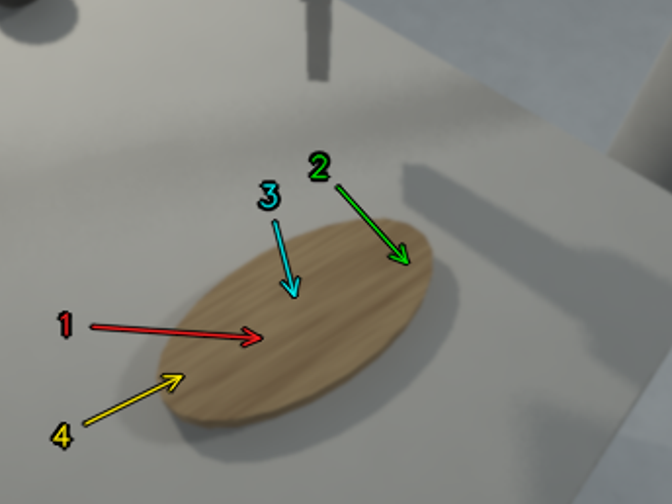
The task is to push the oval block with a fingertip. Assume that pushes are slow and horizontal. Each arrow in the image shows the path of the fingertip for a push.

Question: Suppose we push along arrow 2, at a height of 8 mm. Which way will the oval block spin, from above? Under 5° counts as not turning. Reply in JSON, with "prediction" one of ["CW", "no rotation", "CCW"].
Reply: {"prediction": "CW"}
